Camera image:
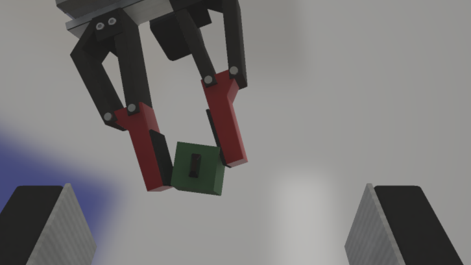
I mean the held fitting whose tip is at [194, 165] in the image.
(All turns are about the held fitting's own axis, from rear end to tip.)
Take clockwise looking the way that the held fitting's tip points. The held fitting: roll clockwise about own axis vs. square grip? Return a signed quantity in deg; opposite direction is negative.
-26
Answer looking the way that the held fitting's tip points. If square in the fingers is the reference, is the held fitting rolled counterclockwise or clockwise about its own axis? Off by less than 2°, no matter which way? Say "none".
Counterclockwise
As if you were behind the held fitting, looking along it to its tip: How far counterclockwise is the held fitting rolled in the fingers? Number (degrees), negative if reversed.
26
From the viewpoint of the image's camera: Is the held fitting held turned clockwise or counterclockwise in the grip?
Clockwise
